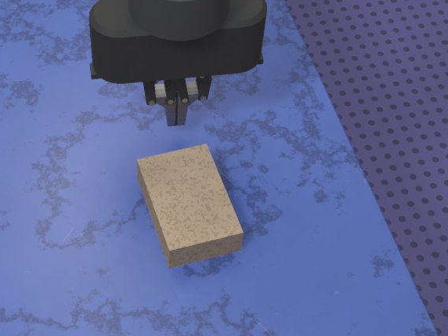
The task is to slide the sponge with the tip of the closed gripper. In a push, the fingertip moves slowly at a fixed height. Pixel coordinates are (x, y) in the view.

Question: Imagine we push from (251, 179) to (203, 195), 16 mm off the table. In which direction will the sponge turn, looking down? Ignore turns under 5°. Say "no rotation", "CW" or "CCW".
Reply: no rotation
